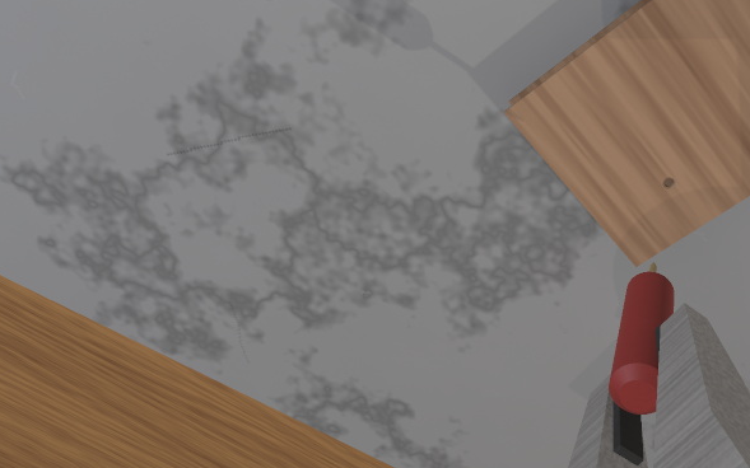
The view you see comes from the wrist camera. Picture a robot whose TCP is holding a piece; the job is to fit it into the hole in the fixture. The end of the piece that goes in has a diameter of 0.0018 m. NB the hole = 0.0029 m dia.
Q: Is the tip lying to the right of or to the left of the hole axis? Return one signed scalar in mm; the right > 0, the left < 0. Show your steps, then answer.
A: Tip at [653, 262], hole at [669, 183]
Gap along the axis ≈ 33.6 mm
Pushed straight in, it lands at [646, 202]
Its miss has a component of 25.7 px to the left
Scale that way ≈ 3.45 px/mm
Offset = 25.7 / 3.45 = 7.4 mm
Final answer: -7.4
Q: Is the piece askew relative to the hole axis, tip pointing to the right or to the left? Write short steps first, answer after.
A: Tip at [653, 262]
50 mm back along its center line: [639, 387]
If it were straight, that would be at [672, 409]
The difference has a component of 28.1 px to the left
At about 5.66 px/mm, that's 28.1 / 5.66 = 5.0 mm
Its tail end leans asin(5.0 / 50) = 6° that way, so its tip points to the right
Final answer: right
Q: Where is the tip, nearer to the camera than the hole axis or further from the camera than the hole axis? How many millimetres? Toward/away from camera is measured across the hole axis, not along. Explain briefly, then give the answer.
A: Tip at [653, 262], hole at [669, 183]
Gap along the axis ≈ 33.6 mm
Pushed straight in, it lands at [646, 202]
Its miss has a component of 14.8 px further from the camera
Scale that way ≈ 3.09 px/mm
Offset = 14.8 / 3.09 = 4.8 mm
Final answer: 4.8 mm further
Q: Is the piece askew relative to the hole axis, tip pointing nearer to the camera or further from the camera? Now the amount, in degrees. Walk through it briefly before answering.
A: If it were straight, the piece would be seen about 32° from end-on
It's seen about 26° from end-on
Its tail end leans 32 - 26 = 6° nearer to the camera, so its tip points further from the camera
Final answer: 6° further
